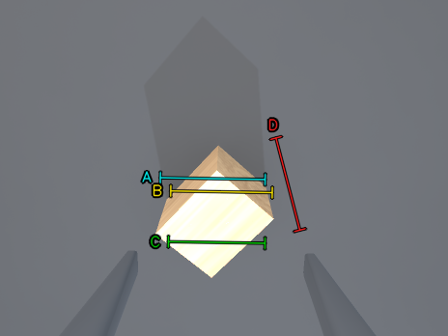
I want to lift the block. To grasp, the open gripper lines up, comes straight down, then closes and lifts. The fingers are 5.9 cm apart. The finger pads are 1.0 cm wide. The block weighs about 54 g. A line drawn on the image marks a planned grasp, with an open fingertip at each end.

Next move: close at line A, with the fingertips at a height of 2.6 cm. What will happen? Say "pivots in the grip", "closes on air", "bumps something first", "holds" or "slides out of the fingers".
slides out of the fingers
